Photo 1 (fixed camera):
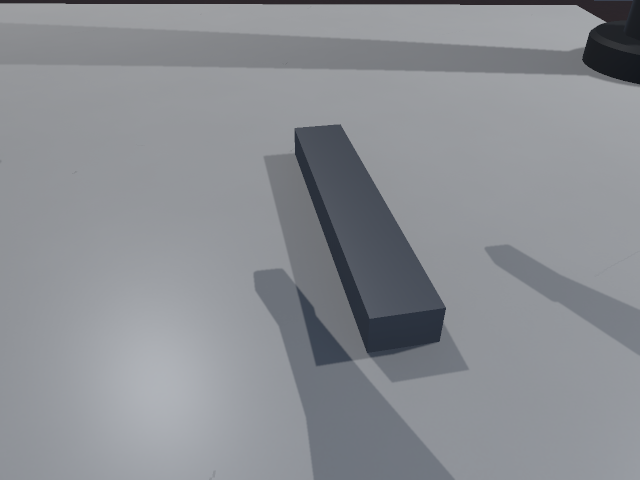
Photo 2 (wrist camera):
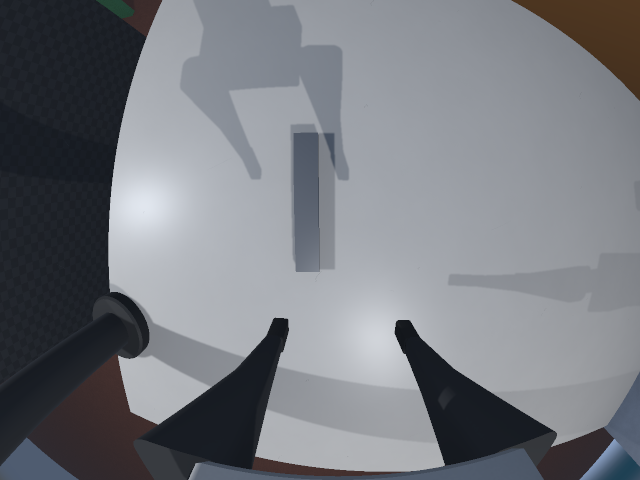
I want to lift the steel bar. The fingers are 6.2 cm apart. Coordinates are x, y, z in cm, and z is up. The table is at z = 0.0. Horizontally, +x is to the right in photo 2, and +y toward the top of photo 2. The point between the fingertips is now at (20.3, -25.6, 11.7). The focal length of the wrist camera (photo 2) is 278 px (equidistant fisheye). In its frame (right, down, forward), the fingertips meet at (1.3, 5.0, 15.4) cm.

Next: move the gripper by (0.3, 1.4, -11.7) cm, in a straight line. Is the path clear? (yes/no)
no

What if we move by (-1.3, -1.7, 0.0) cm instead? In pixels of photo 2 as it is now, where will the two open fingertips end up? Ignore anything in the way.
(268, 348) and (370, 351)

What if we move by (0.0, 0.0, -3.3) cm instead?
(295, 303) and (384, 305)

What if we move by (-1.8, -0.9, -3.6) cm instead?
(271, 312) and (358, 315)

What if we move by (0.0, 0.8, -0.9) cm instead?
(290, 306) and (393, 308)
